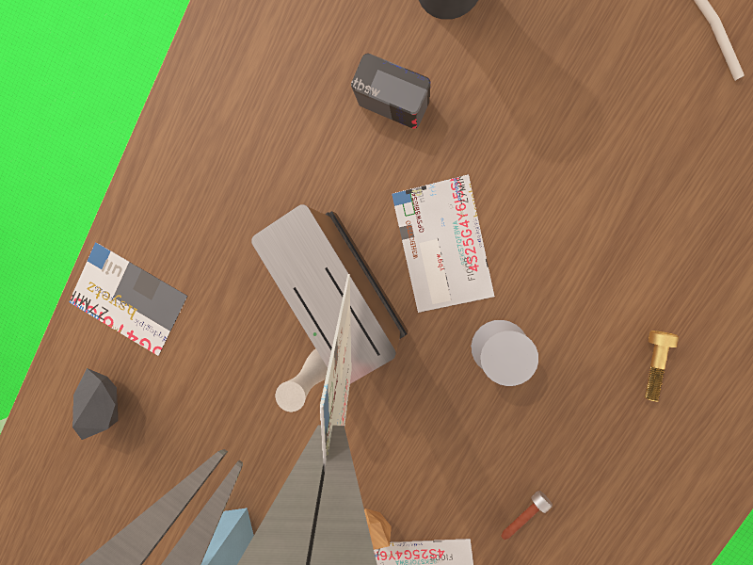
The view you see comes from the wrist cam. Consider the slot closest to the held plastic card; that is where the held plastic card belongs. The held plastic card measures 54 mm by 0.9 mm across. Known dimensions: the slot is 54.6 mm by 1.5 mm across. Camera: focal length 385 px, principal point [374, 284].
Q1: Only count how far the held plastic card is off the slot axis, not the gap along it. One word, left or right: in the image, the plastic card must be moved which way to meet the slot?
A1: left
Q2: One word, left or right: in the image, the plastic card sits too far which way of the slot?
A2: right
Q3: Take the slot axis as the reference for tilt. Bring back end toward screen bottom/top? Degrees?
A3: Toward screen top, 21°
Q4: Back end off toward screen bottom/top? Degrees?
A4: Toward screen bottom, 21°
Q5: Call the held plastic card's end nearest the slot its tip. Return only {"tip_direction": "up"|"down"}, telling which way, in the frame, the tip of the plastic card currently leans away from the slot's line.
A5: {"tip_direction": "up"}
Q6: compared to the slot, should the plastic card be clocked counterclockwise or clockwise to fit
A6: counterclockwise
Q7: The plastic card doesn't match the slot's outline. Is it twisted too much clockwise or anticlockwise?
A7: clockwise
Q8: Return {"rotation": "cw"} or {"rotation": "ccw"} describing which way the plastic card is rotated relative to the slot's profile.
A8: {"rotation": "cw"}
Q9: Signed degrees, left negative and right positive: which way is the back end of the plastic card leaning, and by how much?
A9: +5°
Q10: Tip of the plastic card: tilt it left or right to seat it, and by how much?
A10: Right by 5°
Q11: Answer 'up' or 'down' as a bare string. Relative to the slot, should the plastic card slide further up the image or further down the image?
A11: up
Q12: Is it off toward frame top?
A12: No
